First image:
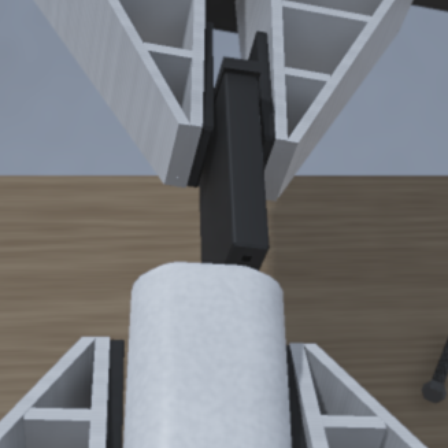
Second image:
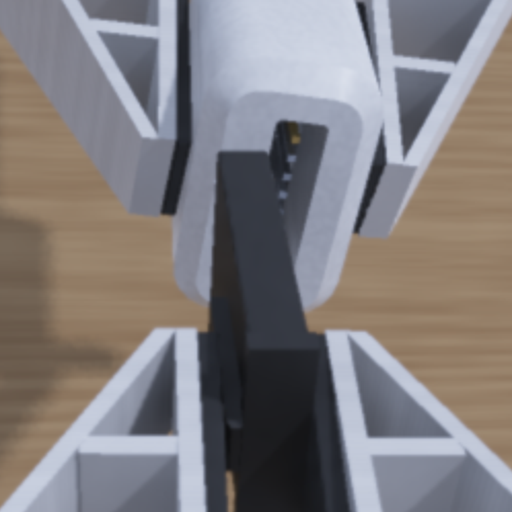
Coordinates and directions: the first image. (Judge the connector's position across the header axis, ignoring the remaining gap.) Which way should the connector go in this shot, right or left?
It should go left.
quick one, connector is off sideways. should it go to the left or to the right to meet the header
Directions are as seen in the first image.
to the left
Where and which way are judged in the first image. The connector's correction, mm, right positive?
-4.8 mm
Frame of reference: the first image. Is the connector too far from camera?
Yes
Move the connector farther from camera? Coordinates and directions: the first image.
No
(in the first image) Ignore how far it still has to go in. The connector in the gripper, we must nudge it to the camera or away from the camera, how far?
To the camera, 0.6 mm.
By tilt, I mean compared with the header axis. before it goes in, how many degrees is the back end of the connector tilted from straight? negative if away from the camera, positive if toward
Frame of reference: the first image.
+2°
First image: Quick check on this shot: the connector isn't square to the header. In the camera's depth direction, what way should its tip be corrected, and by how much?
Toward the camera, 2°
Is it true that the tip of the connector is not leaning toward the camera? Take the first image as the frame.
Yes
